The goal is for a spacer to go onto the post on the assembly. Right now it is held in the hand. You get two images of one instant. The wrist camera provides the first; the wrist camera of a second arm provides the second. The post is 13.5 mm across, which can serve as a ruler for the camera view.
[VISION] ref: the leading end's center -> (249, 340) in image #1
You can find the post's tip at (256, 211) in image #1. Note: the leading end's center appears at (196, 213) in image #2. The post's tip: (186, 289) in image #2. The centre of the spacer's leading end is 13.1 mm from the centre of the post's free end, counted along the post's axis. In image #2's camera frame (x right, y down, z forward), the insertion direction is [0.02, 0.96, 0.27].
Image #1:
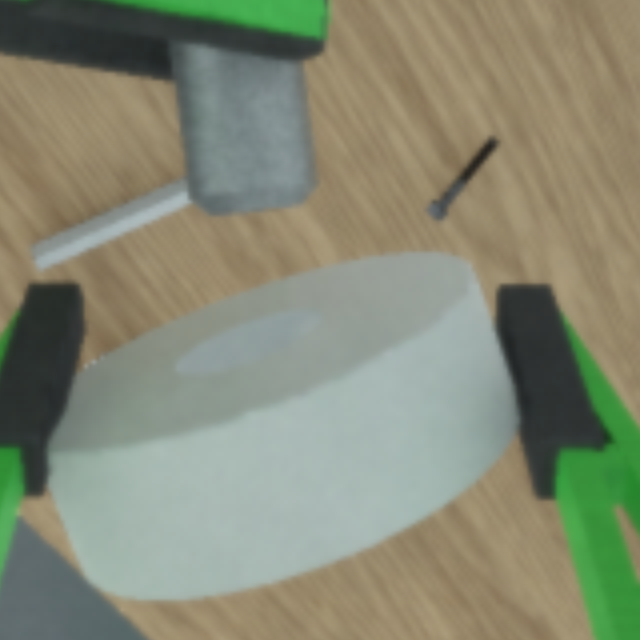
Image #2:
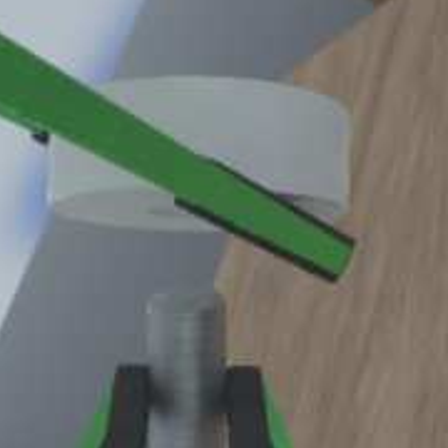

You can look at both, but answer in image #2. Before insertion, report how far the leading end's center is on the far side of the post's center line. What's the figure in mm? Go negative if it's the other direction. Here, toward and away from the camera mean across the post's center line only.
-1.7
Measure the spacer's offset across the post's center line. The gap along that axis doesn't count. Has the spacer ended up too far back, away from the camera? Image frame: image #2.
No
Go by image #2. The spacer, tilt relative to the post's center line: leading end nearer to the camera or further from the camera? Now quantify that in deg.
16 degrees nearer
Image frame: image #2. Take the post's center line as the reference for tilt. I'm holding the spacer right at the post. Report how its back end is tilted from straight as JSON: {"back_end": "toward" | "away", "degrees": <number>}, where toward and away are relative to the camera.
{"back_end": "away", "degrees": 16}
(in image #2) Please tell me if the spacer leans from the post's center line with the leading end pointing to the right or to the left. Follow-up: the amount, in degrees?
2 degrees left
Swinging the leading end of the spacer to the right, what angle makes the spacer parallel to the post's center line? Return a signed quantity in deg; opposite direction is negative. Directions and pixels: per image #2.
2
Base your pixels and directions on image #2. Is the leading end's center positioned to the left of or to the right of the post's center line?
Right
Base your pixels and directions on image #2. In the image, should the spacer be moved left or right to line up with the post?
Left
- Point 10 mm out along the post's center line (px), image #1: (269, 308)
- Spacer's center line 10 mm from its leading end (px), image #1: (281, 428)
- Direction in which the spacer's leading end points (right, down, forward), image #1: [-0.34, -0.93, -0.15]
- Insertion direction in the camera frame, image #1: [-0.13, -0.99, 0.02]
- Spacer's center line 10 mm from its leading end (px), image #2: (198, 152)
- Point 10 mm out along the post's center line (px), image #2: (185, 231)
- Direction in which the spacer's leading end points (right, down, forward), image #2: [-0.02, 1.00, -0.01]
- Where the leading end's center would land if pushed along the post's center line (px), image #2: (197, 291)
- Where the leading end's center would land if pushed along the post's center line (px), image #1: (233, 214)
